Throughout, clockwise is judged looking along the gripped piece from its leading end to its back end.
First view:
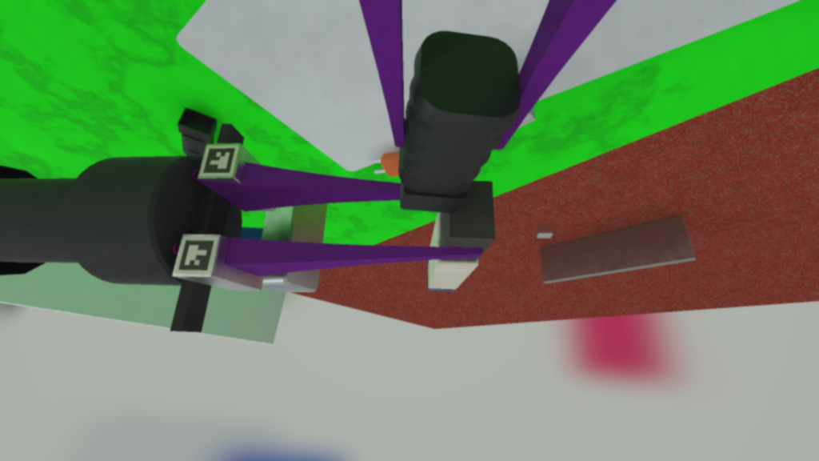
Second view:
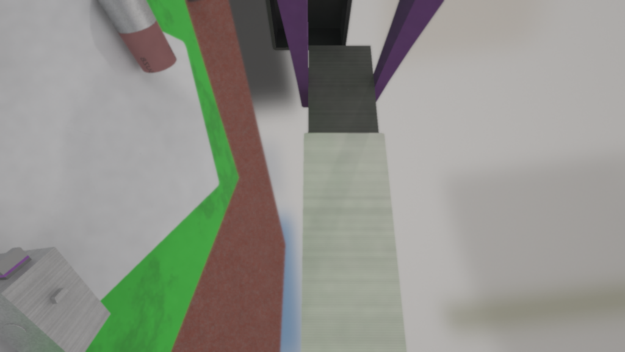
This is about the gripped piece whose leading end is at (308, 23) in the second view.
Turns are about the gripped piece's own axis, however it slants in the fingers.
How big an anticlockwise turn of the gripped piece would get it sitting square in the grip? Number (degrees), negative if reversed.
0

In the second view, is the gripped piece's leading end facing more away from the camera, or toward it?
toward
